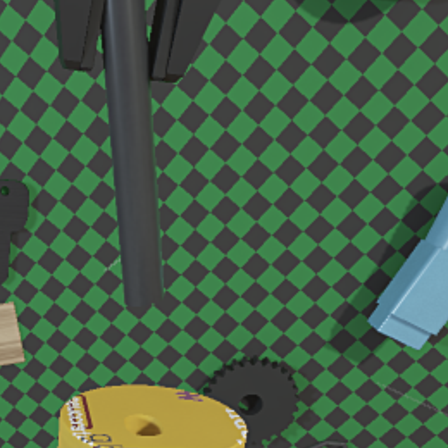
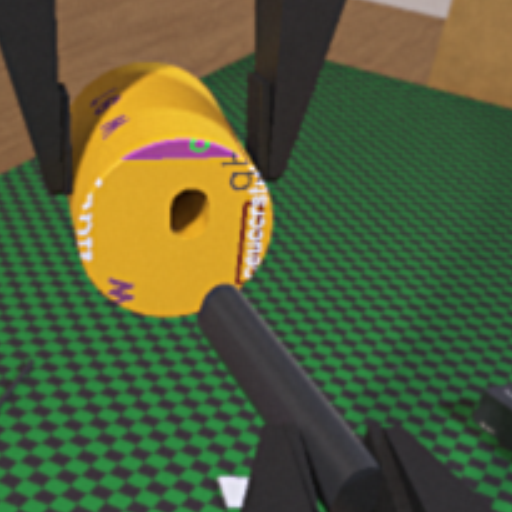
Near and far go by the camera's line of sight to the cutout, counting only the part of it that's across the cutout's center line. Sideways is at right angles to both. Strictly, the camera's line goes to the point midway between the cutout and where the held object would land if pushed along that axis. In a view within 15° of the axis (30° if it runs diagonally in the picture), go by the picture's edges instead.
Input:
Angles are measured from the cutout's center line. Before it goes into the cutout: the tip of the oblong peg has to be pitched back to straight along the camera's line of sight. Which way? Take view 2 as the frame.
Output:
Away from the lens
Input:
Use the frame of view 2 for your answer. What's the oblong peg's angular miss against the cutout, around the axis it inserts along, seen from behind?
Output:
17 degrees clockwise
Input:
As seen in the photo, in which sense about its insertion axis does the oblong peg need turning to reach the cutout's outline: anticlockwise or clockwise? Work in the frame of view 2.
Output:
anticlockwise
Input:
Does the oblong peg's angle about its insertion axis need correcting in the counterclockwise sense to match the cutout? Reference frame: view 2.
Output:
Yes.
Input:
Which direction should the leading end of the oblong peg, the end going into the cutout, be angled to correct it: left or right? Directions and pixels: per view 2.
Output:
right
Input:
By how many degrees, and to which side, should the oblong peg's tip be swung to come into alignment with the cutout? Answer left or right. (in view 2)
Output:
9 degrees, right
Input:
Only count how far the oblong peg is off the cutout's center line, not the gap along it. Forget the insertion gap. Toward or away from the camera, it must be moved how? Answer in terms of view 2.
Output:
Toward the camera
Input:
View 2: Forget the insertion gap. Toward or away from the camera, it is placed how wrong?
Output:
Too far away from the camera
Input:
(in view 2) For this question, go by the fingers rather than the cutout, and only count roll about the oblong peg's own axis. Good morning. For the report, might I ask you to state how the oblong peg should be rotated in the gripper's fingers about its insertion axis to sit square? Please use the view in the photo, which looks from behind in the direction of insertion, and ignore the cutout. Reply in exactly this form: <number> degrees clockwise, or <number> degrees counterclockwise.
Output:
17 degrees counterclockwise
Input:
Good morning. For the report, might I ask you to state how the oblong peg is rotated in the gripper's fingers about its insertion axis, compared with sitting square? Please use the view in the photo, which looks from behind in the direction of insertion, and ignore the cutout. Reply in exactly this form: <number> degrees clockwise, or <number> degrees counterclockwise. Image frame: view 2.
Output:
17 degrees clockwise
